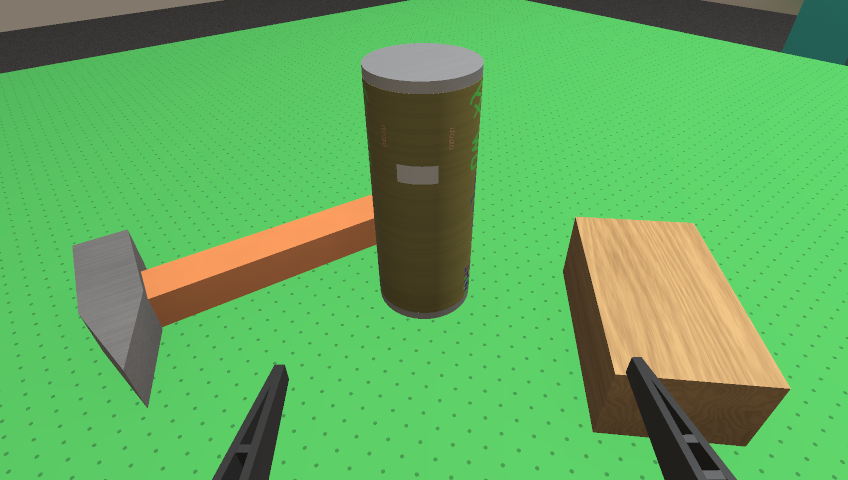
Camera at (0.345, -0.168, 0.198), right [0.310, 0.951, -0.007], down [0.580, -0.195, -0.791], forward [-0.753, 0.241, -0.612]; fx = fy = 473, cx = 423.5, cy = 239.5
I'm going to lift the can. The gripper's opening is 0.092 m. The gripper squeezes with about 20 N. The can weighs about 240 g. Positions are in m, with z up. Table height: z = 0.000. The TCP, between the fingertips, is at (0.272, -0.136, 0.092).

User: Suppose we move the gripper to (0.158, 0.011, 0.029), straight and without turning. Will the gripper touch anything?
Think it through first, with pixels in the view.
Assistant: Path of the gripper's tip: (458, 368) to (611, 222)
Height above the table: 0.092 m to 0.029 m
After 0.124 m, a finger hits the wooden block at (780, 388).
Answer: Yes.
